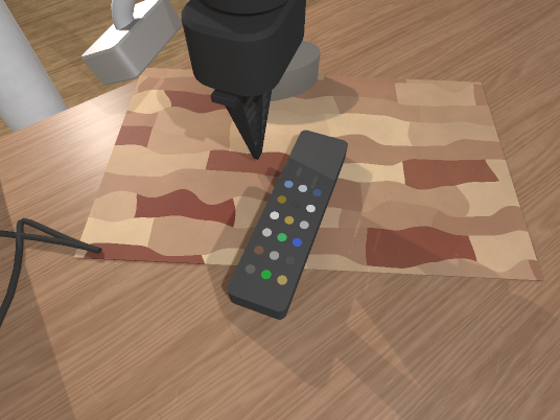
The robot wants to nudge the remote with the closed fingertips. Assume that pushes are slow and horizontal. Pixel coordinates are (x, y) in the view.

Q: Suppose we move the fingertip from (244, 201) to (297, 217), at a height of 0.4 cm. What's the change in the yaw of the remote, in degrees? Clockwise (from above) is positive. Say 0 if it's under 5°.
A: 0
